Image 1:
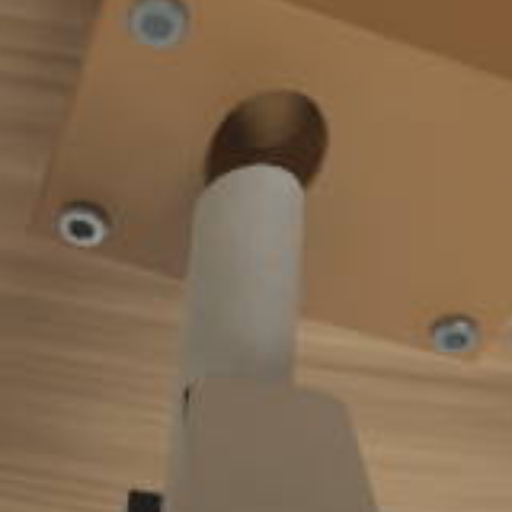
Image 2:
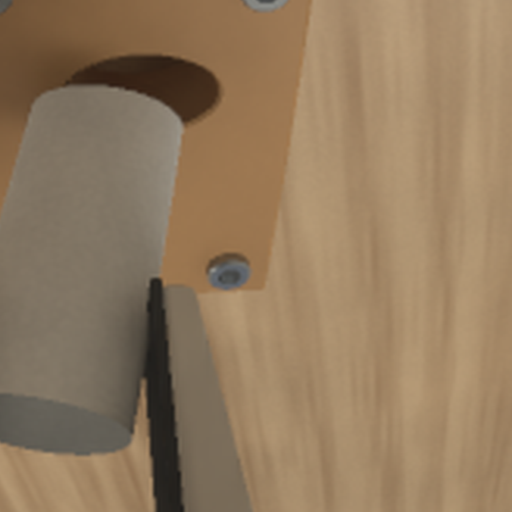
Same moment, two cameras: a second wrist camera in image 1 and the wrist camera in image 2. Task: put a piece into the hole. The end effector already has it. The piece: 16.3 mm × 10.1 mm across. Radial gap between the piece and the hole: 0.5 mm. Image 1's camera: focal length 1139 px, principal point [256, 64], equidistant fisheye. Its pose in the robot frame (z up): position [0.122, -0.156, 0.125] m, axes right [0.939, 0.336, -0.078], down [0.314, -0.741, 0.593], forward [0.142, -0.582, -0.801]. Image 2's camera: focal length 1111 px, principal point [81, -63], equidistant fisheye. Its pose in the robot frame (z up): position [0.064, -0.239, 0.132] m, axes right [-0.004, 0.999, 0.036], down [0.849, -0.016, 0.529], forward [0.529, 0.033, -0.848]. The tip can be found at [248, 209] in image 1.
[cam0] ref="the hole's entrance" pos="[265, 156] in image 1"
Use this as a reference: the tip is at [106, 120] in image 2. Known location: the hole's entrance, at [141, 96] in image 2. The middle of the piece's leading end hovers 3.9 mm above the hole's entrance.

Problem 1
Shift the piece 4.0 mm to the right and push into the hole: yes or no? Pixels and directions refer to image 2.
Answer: No. Swing the piece's rear end 13° to the right and 4° nearer to the camera, pivoting on its tip. Then make that move, and push it straight in.
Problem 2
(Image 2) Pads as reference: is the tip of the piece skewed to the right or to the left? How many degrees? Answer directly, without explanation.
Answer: right, 12°
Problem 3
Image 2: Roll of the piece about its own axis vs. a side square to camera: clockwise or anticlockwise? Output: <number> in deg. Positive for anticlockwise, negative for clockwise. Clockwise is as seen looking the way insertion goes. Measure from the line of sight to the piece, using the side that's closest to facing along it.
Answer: +8
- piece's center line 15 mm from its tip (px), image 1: [236, 344]
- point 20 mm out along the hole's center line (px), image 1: [248, 306]
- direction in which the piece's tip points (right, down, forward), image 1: [0.07, -0.76, 0.65]
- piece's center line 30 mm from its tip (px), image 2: [52, 358]
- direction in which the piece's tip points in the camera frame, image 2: [0.17, -0.59, 0.79]
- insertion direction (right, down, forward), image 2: [-0.04, -0.53, 0.85]
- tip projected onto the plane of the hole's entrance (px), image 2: [104, 96]
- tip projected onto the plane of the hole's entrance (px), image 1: [251, 183]
